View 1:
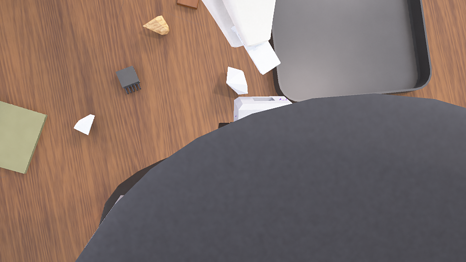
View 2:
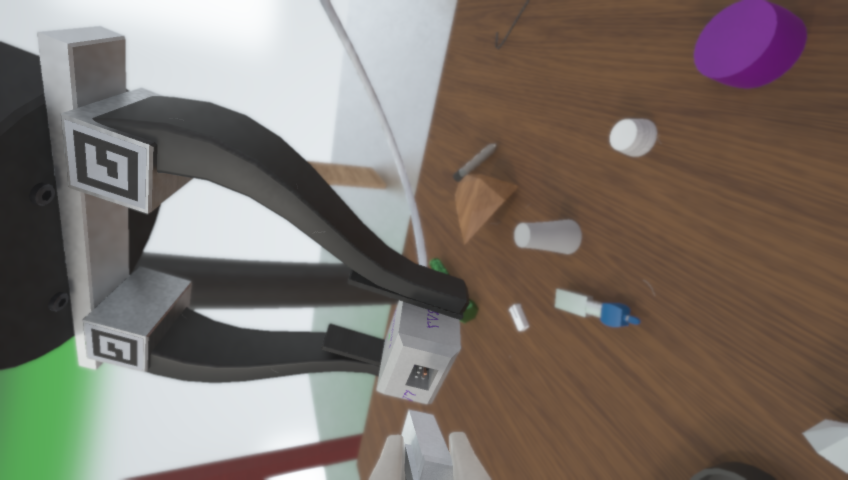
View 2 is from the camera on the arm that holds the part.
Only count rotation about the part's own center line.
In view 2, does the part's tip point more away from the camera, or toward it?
away
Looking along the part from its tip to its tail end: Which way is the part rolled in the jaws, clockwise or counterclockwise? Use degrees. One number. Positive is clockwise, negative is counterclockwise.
-19
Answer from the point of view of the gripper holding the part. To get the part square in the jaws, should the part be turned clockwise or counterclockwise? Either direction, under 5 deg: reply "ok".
counterclockwise
